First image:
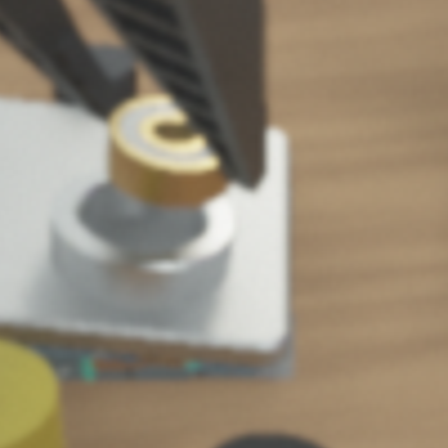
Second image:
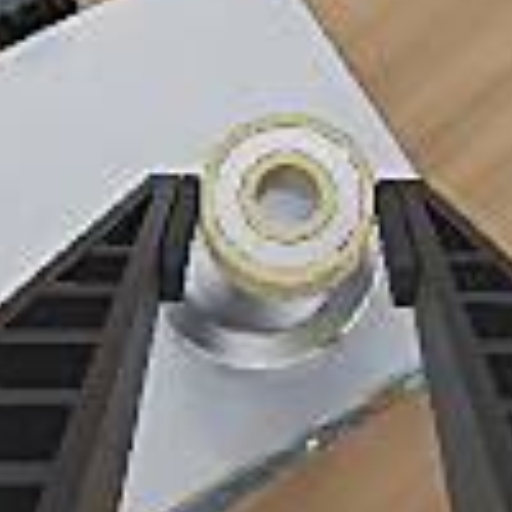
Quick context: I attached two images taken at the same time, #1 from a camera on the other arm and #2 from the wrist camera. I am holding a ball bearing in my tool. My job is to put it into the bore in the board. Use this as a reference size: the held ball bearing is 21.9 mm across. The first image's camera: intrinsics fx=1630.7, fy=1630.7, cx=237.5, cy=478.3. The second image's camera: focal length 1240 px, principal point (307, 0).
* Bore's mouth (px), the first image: (143, 213)
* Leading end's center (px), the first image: (168, 171)
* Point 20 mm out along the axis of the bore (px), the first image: (152, 110)
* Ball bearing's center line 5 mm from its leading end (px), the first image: (172, 146)
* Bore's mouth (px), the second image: (260, 245)
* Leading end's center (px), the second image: (286, 216)
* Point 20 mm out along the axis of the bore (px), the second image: (252, 192)
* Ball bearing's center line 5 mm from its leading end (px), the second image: (287, 202)
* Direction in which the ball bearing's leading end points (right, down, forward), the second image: [-0.03, 0.49, 0.87]
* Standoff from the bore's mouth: 9 mm
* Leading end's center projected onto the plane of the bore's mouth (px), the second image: (288, 240)
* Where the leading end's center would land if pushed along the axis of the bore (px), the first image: (164, 219)

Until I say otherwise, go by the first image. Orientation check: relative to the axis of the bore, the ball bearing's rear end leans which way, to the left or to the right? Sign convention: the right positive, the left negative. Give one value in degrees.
3

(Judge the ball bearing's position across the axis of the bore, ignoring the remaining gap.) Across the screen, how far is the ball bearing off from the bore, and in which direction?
4 mm to the right

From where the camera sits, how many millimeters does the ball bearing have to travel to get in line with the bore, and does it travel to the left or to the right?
4 mm, to the left
